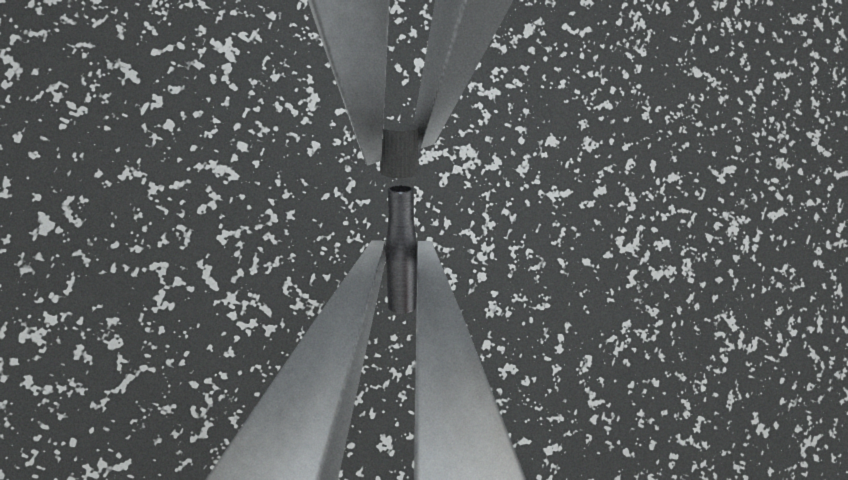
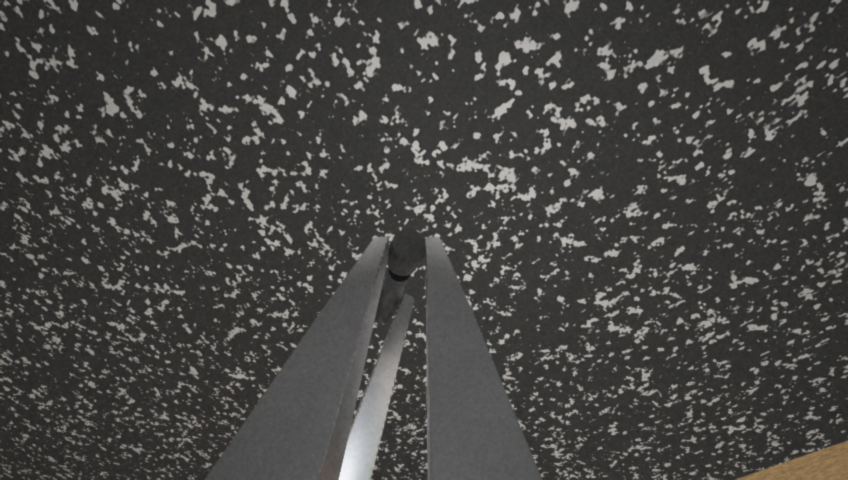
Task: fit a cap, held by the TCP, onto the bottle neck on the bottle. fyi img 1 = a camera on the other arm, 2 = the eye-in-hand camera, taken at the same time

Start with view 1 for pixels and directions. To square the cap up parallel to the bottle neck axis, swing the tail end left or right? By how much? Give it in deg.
0.9° left

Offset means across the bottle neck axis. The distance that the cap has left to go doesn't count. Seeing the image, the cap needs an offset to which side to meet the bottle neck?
The right

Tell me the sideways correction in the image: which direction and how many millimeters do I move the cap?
Right, 0.7 mm

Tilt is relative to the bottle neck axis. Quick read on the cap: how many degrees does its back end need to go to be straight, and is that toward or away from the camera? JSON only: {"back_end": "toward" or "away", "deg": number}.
{"back_end": "away", "deg": 4.2}

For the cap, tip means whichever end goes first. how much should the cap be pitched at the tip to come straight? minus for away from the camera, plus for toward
+4.2°

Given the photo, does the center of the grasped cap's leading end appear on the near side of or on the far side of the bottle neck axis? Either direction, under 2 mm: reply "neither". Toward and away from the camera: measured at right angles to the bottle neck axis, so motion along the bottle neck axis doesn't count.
Far side

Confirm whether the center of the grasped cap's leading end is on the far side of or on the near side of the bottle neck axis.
Far side

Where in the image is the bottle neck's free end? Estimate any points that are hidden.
(400, 188)

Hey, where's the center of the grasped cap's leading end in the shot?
(398, 172)

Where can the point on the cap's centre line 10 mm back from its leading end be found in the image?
(398, 147)

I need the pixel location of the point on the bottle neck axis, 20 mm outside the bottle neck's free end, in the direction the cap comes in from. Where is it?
(400, 137)

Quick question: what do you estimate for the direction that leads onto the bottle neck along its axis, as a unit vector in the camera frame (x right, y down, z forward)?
[-0.01, 0.90, 0.44]

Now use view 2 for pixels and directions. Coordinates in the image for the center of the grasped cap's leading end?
(402, 261)

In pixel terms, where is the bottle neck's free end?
(399, 272)

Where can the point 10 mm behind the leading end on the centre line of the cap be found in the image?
(406, 252)

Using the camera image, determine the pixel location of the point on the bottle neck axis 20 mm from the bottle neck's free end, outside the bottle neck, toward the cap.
(407, 252)

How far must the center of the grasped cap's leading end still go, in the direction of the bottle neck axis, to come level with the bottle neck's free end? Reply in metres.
0.0060 m

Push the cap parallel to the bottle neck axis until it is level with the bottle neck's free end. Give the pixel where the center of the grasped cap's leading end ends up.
(399, 266)

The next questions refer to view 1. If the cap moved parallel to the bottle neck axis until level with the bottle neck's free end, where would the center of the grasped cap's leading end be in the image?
(399, 186)
